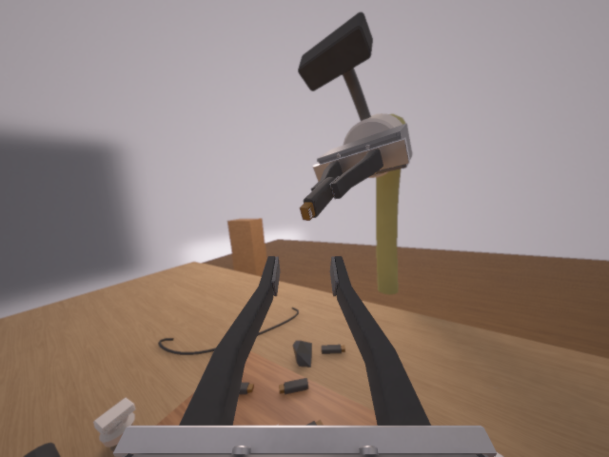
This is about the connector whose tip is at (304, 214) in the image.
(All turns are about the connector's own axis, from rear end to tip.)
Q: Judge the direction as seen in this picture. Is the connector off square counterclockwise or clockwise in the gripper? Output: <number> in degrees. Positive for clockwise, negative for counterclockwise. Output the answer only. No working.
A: 12
